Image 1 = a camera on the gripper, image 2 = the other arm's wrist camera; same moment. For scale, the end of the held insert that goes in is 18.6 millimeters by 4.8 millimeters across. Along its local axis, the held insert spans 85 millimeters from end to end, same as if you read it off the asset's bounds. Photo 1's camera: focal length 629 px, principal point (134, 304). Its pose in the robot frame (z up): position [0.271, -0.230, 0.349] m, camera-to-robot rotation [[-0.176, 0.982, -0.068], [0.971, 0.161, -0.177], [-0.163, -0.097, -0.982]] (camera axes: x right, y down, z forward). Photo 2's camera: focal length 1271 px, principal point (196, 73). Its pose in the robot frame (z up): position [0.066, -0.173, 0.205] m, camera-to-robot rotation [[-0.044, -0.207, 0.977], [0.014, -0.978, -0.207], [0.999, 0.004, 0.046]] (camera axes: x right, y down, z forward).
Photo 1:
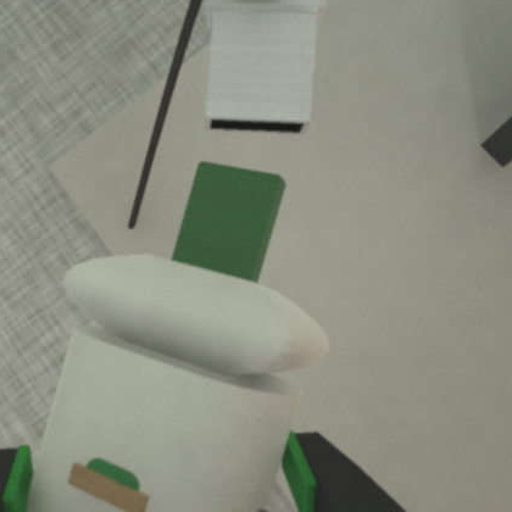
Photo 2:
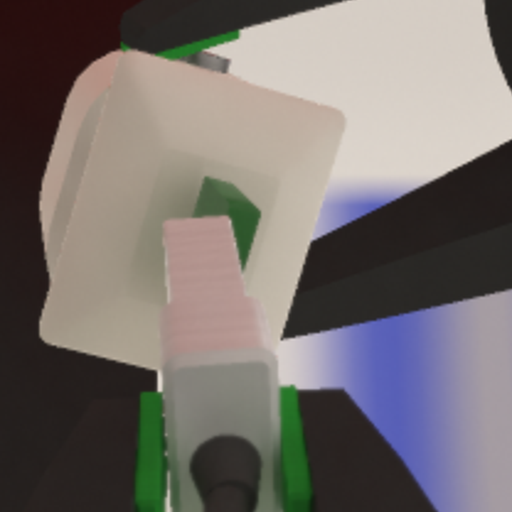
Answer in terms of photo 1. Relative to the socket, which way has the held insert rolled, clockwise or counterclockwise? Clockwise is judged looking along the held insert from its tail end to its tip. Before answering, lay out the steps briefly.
Across its tip, its midline runs from (205, 163) to (282, 177)
Matched to the socket, that would run from (202, 160) to (283, 181)
So it's rolled about 21° counterclockwise
Answer: Counterclockwise
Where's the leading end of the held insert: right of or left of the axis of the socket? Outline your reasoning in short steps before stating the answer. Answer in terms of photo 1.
Tip at (242, 170), socket at (255, 126)
Gap along the axis ≈ 11.3 mm
Pushed straight in, it lands at (246, 118)
Its miss has a component of 10.2 px left
Scale that way ≈ 4.69 px/mm
Offset = 10.2 / 4.69 = 2.2 mm
Answer: Left
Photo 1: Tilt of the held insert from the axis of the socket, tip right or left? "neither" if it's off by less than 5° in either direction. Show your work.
Tip at (242, 170)
50 mm back along its center line: (178, 395)
If it were straight, that would be at (225, 407)
The difference has a component of 49.2 px left
At about 4.75 px/mm, that's 49.2 / 4.75 = 10.4 mm
Its tail end leans asin(10.4 / 50) = 12° that way, so its tip points right
Answer: Right
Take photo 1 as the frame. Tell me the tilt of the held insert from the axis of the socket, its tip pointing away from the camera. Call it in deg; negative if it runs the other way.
-5
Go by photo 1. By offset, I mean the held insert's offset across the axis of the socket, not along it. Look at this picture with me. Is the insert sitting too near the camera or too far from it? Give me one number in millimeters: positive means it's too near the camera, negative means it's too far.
+4.4 mm
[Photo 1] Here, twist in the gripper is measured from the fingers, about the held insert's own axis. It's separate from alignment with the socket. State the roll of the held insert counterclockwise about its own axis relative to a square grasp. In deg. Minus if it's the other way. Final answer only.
27
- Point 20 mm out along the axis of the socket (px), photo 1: (249, 216)
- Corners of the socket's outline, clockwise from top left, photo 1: (210, 119), (304, 123), (299, 132), (210, 128)
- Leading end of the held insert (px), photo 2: (226, 272)
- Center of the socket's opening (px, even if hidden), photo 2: (200, 297)
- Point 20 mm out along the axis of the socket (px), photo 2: (191, 232)
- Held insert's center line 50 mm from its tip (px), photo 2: (178, 202)
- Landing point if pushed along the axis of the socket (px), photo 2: (234, 312)
